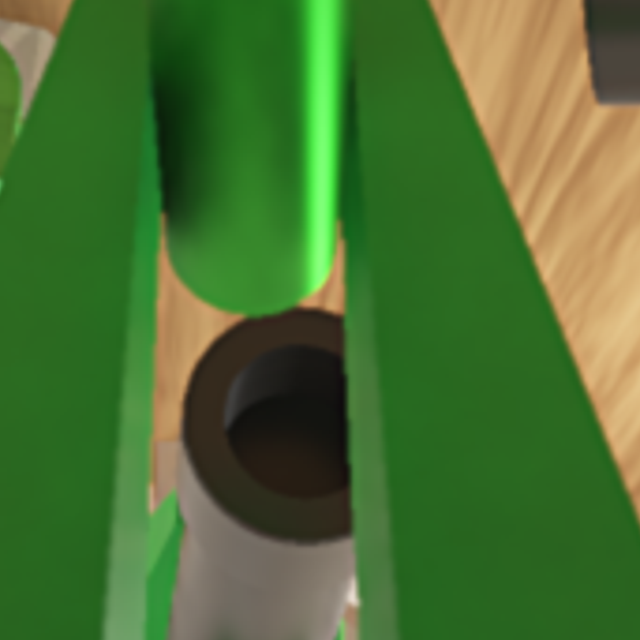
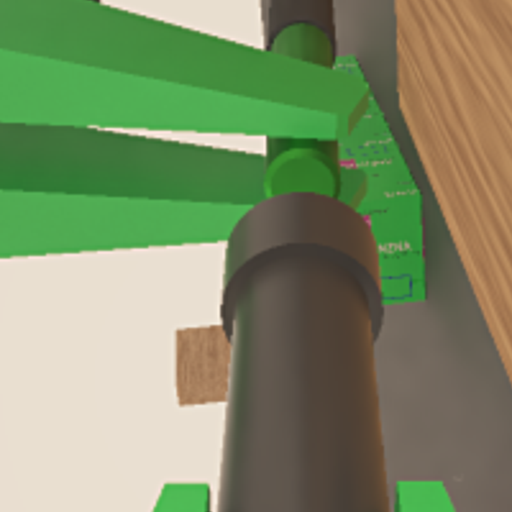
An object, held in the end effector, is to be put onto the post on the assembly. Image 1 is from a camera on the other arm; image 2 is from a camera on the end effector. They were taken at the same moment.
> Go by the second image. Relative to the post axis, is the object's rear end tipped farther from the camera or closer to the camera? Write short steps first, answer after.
If it were straight, the object would be seen about 26° from end-on
It's seen about 30° from end-on
Its rear end leans 30 - 26 = 4° farther from the camera, so its leading end points closer to the camera
Answer: Farther
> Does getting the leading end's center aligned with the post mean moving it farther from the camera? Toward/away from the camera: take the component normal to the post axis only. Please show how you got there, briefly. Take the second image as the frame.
The second image: leading end at (301, 259), post at (302, 186)
The first image: leading end at (302, 419), post at (251, 239)
Let g be the gap along the axis, d the offset away from the second image's camera, and s the offset to the right in the second image
s ≈ -0.2 mm
In the second image it looks 8.6 mm out along the axis: 0.4 g + 0.92 d = 8.6
In the first image it looks 3.9 mm across the axis (right is positive): -1.0 d = 3.9
Solving: g = 30.5 mm, d = -3.9 mm
Answer: Yes
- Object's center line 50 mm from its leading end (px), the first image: (255, 607)
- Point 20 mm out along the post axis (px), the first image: (251, 361)
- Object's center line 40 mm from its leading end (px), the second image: (302, 470)
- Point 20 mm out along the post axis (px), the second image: (303, 248)
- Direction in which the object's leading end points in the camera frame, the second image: [0.01, -0.58, 0.81]
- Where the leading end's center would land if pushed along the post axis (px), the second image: (301, 161)
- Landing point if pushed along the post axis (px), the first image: (312, 242)
